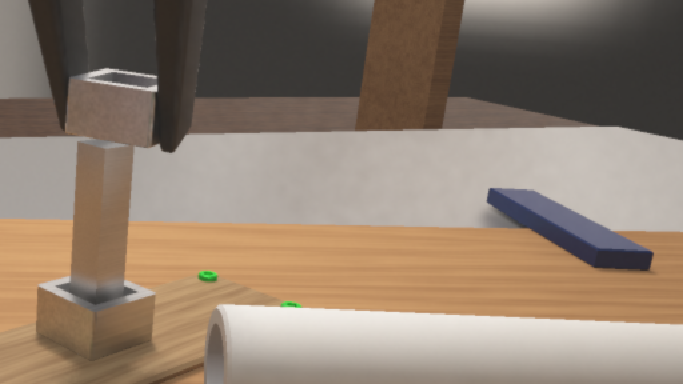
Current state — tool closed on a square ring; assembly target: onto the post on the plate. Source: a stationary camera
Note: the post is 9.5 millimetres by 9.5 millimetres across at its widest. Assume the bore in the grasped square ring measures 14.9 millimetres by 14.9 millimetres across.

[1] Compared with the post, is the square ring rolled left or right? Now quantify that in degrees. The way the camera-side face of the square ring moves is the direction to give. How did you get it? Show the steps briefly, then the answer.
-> Across its bottom, its midline runs from (83,125) to (166,140)
Matched to the post, that would run from (93,123) to (157,143)
So it's rolled about 22° right
=> Right, 22°
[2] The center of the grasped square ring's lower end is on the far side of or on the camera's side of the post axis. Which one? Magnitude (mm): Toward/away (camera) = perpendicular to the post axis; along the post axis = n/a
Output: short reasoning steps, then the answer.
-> Bottom at (124,133), post at (106,143)
Gap along the axis ≈ 2.5 mm
Pushed straight on, it lands at (123,143)
Its miss has a component of 0.4 px away from the camera
Scale that way ≈ 0.85 px/mm
Offset = 0.4 / 0.85 = 0.5 mm
=> Far side, 0.5 mm
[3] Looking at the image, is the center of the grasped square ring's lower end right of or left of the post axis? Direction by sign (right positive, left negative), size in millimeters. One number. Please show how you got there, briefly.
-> Bottom at (124,133), post at (106,143)
Gap along the axis ≈ 2.5 mm
Pushed straight on, it lands at (123,143)
Its miss has a component of 17.6 px right
Scale that way ≈ 4.25 px/mm
Offset = 17.6 / 4.25 = 4.1 mm
=> 4.1
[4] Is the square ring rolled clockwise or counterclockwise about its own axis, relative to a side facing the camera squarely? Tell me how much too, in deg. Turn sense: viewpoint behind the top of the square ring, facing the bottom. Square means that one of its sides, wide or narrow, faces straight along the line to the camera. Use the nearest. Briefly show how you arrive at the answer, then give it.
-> Across its bottom, its midline runs from (83,125) to (166,140)
Square to the camera, that would run from (79,129) to (169,137)
So it's rolled about 22° clockwise
=> Clockwise, 22°
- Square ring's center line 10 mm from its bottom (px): (128,90)
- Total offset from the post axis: 4.2 mm
